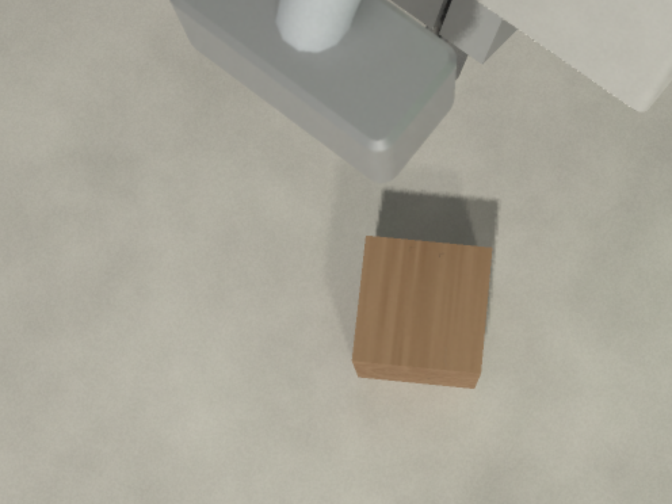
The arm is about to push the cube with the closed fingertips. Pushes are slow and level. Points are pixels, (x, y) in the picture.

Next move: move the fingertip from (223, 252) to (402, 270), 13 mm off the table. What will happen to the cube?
It slides, and turns clockwise by about 35° (seen from above).
